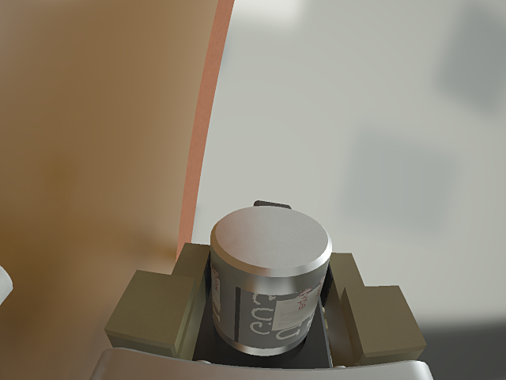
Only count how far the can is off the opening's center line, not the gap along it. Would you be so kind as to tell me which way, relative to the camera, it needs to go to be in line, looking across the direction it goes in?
Away from the camera
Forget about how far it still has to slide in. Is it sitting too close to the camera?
Yes
